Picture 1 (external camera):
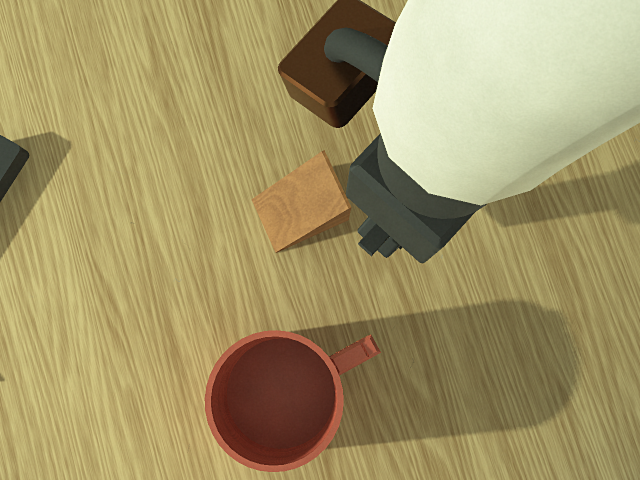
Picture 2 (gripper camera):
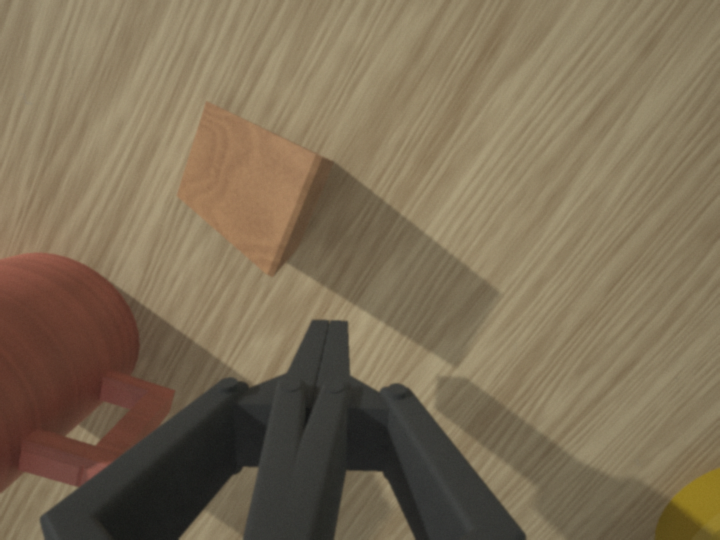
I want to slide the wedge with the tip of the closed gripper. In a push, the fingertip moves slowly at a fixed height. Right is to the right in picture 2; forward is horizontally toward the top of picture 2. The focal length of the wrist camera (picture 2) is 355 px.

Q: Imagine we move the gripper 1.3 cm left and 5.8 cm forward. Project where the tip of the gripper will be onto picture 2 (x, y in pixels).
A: (286, 182)

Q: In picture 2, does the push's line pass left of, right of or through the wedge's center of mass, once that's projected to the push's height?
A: Right of it

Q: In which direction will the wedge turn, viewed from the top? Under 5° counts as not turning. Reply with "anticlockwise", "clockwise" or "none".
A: anticlockwise
